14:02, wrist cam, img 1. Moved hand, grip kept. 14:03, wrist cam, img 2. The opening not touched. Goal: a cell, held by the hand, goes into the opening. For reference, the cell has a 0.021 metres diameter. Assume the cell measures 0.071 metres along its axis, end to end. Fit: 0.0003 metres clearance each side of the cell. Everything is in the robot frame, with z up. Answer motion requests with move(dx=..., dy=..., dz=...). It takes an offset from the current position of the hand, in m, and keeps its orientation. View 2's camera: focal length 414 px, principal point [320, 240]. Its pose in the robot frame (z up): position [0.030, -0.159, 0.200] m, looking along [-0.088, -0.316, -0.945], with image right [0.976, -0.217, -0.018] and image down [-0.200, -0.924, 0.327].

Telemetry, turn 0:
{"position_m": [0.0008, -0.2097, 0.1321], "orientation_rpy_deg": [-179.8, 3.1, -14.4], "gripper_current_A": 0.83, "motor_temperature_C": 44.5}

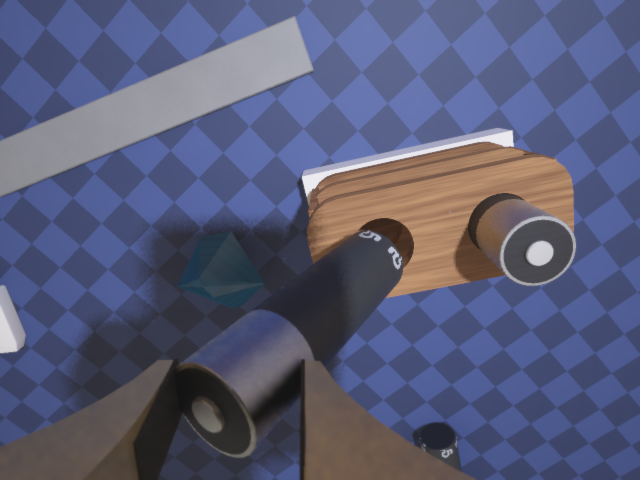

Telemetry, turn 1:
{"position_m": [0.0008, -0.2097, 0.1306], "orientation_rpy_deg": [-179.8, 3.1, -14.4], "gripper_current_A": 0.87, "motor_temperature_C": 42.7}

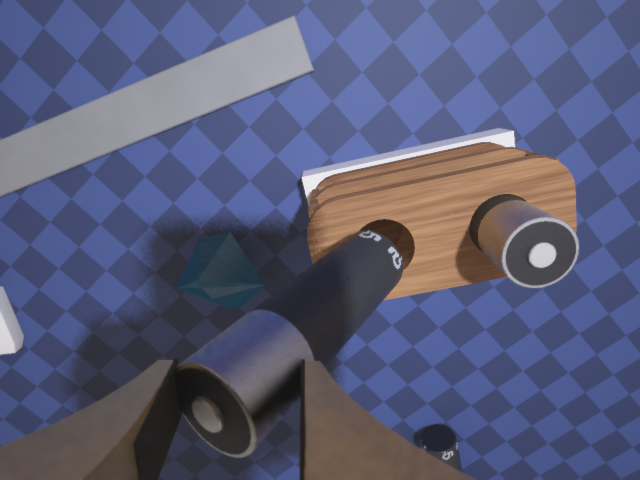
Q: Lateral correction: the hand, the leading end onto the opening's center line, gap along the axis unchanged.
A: move(dx=0.0049, dy=-0.0018, dz=0.0000)
